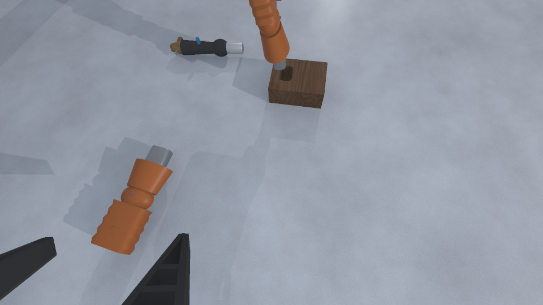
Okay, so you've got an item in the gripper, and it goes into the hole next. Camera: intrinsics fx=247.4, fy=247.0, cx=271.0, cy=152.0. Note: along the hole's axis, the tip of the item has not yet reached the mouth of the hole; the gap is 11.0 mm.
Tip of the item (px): (280, 63)
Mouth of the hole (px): (286, 73)
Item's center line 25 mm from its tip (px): (273, 37)
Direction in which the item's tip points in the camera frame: [0.23, 0.44, 0.87]
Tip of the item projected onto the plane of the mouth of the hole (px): (280, 72)
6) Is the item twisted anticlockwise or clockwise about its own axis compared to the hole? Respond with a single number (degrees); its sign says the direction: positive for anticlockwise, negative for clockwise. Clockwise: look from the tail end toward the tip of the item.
9
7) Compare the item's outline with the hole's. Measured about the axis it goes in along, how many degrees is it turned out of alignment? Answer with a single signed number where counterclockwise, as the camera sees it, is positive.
+9 degrees
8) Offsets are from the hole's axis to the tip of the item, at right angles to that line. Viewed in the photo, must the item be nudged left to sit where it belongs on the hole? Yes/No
No
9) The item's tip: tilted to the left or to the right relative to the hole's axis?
Right
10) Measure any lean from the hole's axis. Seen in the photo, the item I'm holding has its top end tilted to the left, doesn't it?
Yes
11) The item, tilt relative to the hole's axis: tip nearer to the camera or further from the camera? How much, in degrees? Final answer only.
2° nearer
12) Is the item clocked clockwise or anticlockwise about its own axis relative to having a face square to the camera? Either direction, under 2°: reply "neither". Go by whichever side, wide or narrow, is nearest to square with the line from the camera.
Clockwise
